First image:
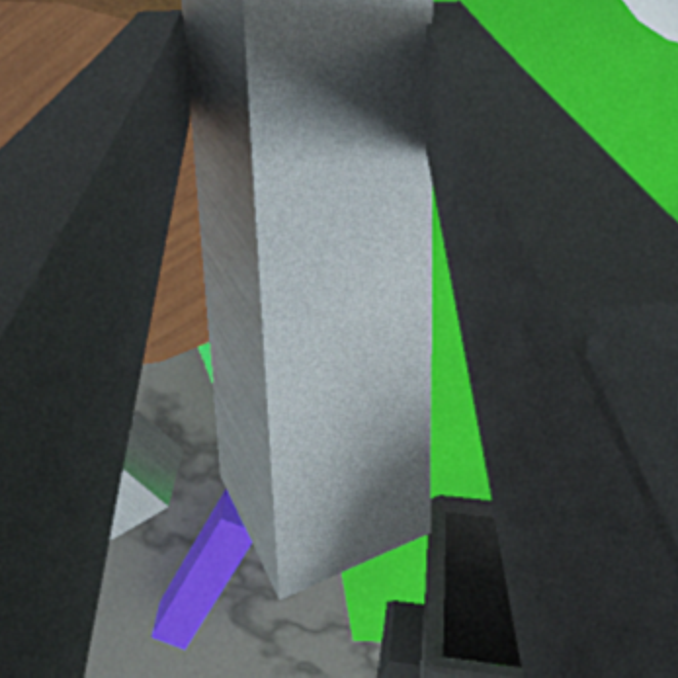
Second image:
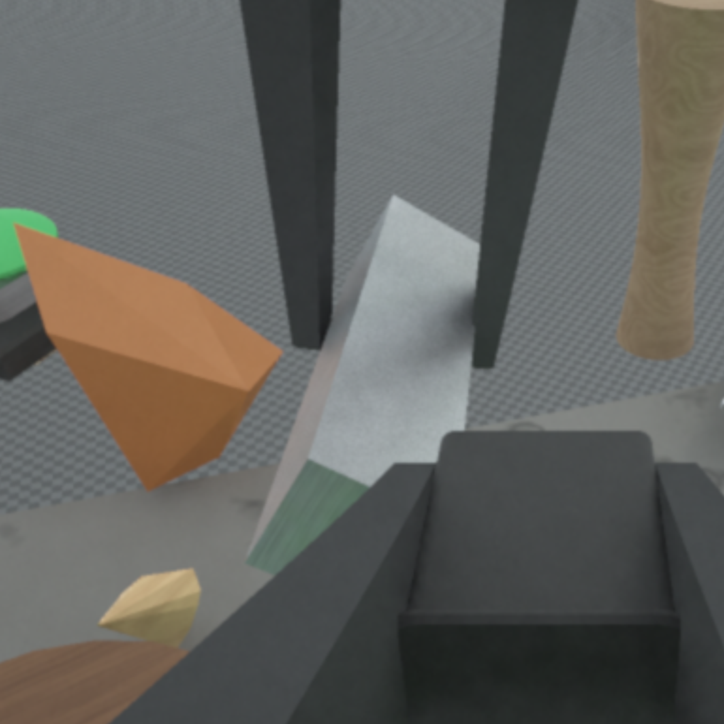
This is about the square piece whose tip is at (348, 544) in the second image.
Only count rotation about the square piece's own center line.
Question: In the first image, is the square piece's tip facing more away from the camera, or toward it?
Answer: Away
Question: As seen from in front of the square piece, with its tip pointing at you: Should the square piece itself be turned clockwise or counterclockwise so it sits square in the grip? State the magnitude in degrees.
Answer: 25° counterclockwise
